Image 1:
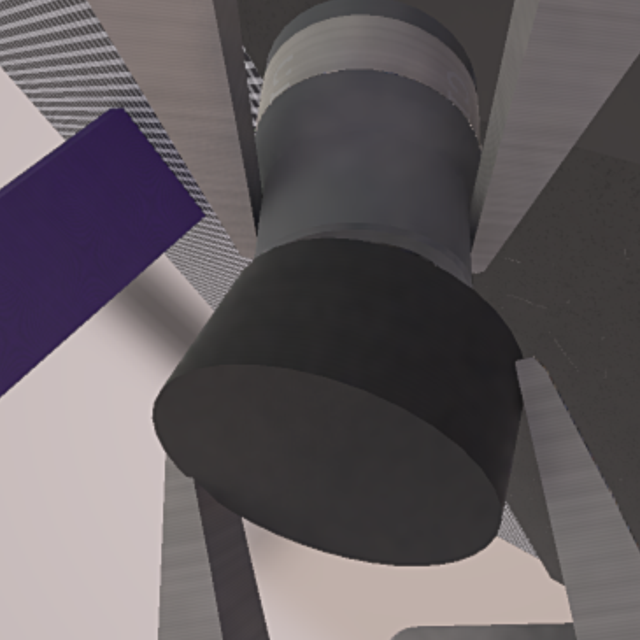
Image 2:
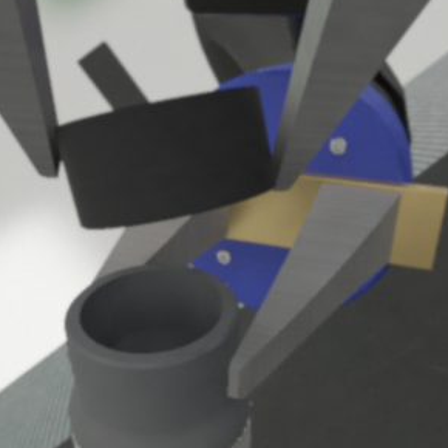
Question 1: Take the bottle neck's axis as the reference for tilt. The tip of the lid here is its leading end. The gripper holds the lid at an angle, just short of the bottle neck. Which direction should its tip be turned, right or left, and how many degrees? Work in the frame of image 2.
Left, 8.8 degrees

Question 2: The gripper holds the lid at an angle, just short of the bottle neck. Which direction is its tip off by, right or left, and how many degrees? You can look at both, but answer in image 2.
Right, 8.8 degrees

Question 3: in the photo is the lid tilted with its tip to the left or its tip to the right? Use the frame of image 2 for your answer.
right

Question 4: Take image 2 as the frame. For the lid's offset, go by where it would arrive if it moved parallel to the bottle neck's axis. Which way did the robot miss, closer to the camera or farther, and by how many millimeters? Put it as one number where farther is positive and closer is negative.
+8.2 mm

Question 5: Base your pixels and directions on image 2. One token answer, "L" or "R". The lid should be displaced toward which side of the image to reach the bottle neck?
L

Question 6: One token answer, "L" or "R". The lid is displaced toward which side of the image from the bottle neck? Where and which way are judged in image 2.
R

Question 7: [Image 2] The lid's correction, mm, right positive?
-5.8 mm

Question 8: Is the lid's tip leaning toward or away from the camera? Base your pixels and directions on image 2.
It's leaning toward the camera.

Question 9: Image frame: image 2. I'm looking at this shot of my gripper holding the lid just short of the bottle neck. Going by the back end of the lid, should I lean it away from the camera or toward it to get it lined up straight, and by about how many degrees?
Toward the camera, 18.8°
